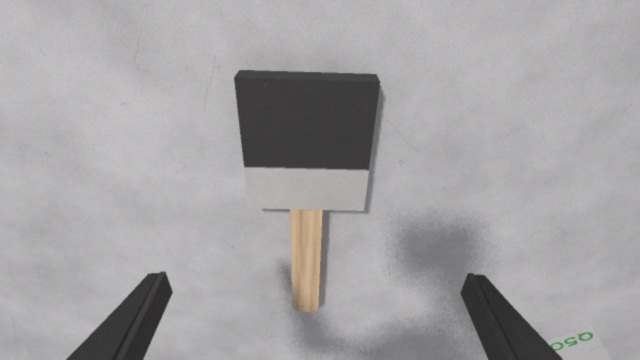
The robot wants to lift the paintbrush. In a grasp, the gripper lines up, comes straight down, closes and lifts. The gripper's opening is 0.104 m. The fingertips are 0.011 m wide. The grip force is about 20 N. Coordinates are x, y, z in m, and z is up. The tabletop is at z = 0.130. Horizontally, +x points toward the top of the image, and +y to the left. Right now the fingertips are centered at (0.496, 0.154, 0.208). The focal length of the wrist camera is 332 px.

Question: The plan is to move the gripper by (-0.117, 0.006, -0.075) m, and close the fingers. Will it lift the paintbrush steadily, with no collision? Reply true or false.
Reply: false
